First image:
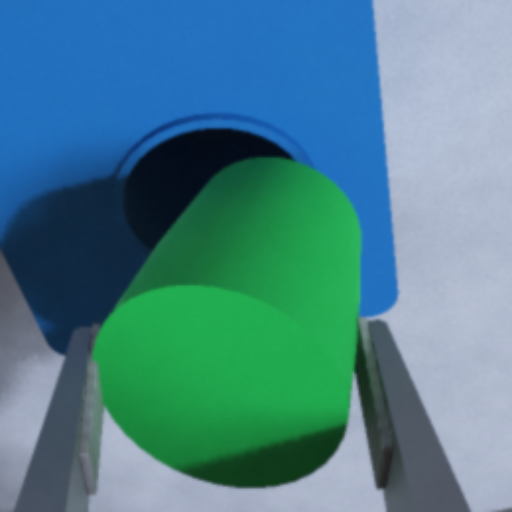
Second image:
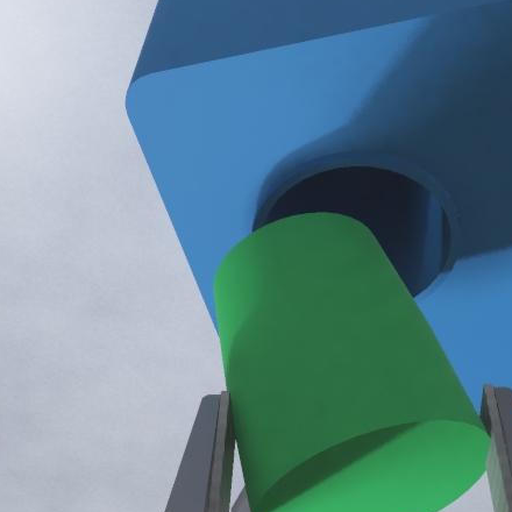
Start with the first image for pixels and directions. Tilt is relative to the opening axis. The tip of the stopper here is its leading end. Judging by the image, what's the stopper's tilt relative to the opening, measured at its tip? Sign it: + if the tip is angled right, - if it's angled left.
15.2°

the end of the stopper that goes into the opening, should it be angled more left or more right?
left

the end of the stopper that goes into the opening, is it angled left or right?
right

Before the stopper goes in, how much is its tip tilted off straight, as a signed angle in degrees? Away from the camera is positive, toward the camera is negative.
+11.2°

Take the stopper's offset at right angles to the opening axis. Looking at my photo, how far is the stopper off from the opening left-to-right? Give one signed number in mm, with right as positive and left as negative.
+10 mm

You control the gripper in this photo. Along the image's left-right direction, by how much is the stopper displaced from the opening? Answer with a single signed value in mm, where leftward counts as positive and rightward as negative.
-10 mm
